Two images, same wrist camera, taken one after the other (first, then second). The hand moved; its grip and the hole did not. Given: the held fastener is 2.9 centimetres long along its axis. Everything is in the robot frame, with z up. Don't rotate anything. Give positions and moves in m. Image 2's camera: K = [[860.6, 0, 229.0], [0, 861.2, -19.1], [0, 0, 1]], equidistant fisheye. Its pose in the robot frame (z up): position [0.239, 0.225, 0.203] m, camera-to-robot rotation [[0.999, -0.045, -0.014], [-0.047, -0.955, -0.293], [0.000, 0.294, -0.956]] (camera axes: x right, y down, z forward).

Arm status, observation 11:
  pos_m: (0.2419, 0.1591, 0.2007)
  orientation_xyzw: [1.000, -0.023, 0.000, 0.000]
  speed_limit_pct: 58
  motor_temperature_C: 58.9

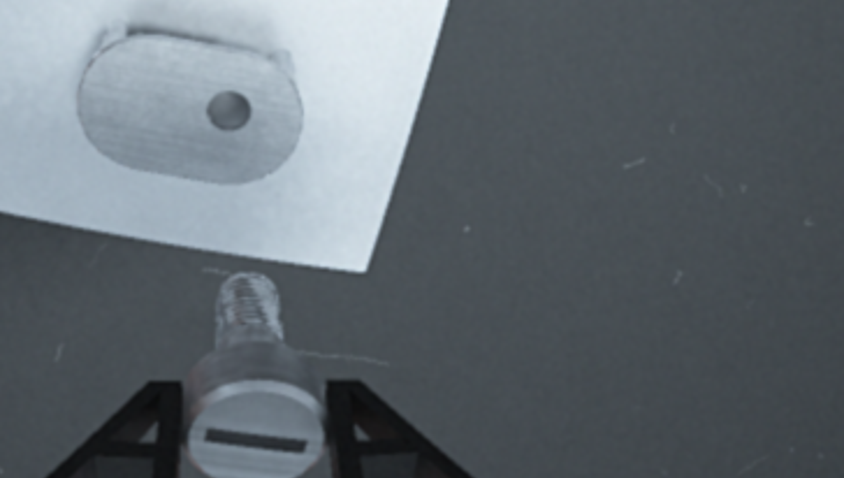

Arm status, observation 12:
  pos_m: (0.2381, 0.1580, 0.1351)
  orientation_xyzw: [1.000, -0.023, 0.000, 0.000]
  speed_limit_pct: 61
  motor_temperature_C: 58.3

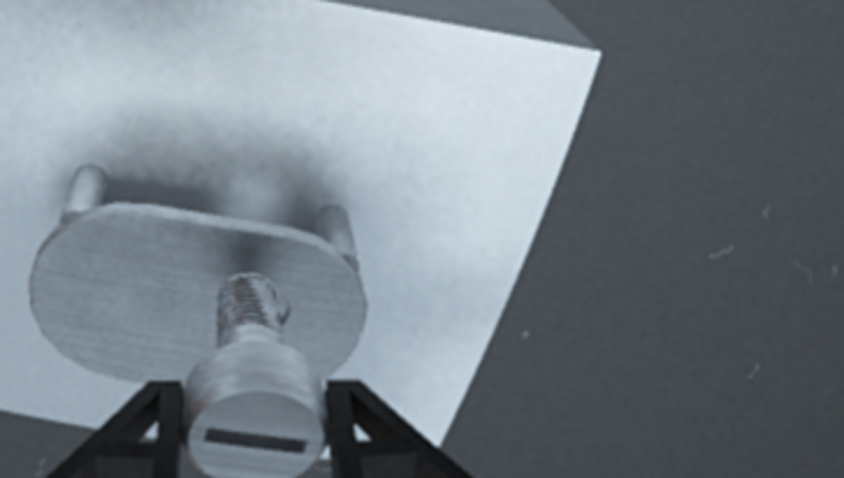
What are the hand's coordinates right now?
(0.2381, 0.1580, 0.1351)

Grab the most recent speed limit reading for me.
61%
